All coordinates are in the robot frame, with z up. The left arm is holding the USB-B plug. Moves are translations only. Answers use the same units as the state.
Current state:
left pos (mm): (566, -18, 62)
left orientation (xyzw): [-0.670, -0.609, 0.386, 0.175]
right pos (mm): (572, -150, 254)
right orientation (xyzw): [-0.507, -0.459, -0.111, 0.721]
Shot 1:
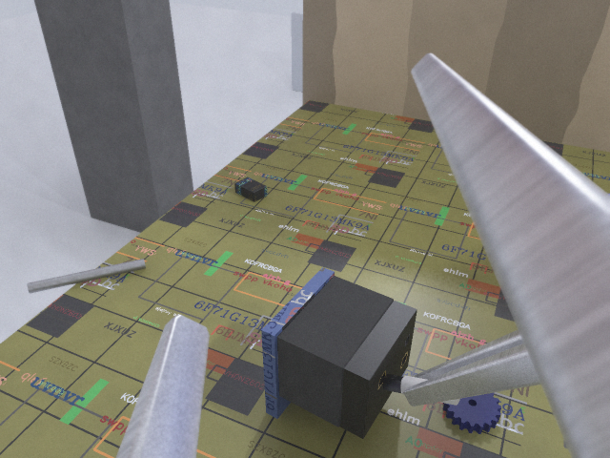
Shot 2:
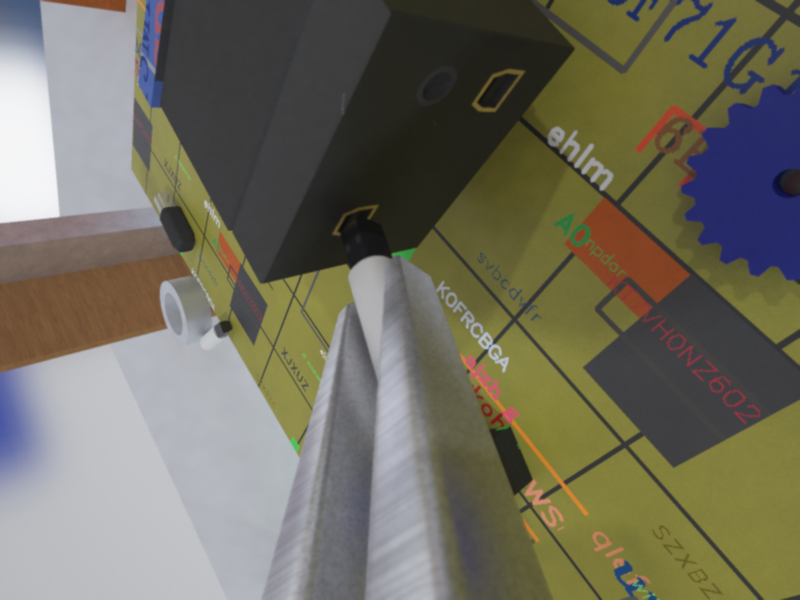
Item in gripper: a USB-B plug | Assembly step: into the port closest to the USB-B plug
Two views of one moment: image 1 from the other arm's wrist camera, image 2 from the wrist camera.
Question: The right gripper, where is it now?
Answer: (572, -150, 254)
